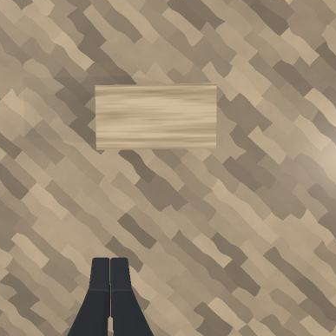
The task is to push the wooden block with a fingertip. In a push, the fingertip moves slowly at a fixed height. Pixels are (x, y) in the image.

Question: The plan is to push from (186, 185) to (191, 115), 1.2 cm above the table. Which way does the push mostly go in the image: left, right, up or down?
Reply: up

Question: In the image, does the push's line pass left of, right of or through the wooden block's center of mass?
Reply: Right of it

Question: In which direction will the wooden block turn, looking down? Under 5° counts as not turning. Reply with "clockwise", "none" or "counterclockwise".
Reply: counterclockwise
